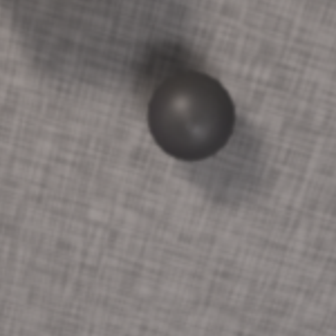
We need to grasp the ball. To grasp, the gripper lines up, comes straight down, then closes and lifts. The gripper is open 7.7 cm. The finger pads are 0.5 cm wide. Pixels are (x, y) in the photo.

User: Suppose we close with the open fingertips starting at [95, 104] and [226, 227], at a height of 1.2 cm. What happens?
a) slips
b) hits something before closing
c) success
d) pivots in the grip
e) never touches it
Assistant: e
